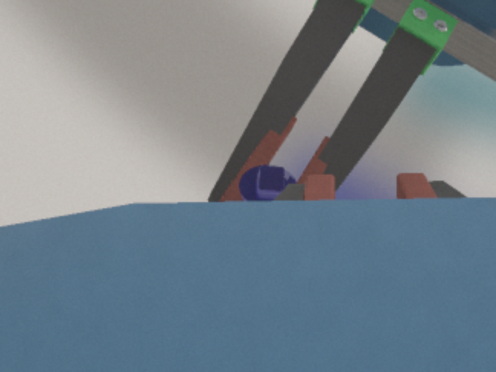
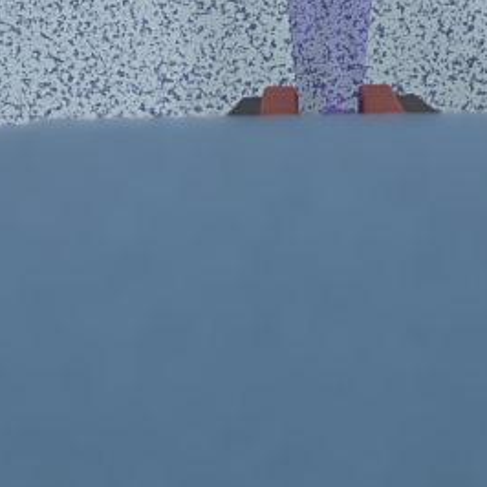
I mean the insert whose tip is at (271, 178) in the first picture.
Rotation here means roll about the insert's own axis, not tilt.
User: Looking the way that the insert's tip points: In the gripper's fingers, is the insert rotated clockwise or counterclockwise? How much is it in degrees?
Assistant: clockwise, 28°

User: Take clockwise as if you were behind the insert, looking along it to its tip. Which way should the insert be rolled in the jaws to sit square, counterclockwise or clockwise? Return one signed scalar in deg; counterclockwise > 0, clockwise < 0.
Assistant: 28

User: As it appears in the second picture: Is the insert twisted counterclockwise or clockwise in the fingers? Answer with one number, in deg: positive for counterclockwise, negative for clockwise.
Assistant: -28
